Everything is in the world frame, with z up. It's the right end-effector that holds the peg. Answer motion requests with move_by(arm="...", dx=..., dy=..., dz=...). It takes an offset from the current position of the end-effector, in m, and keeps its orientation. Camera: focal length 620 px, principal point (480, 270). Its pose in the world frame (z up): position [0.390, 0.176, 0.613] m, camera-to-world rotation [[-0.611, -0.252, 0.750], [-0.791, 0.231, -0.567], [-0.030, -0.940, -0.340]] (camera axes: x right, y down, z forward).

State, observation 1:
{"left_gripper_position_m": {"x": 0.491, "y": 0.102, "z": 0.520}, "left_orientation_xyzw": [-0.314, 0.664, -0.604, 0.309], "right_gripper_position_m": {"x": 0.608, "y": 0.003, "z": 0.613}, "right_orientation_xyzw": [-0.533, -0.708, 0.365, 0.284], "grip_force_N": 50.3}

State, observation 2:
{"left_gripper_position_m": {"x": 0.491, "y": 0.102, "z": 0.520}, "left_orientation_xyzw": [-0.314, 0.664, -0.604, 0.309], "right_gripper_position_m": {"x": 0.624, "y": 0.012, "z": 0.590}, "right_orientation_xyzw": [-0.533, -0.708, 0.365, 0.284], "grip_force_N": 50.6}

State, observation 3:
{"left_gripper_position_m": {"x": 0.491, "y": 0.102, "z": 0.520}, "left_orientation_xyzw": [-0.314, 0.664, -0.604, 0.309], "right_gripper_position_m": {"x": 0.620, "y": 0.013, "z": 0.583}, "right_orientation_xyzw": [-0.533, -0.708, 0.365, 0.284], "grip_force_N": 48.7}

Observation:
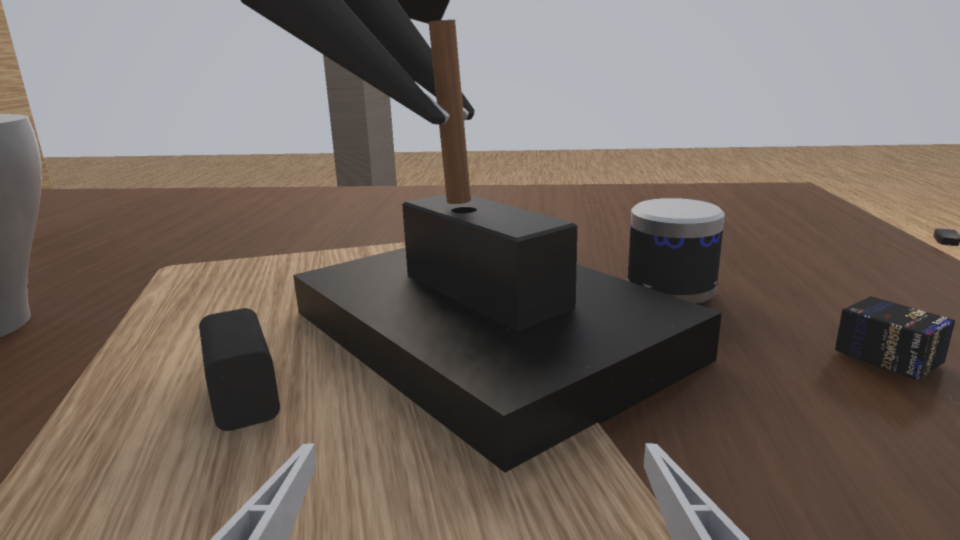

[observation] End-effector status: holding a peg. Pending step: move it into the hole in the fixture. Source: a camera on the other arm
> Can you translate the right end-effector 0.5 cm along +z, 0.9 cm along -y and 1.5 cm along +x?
move_by(arm="right", dx=0.015, dy=-0.009, dz=0.005)

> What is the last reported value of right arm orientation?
[-0.533, -0.708, 0.365, 0.284]
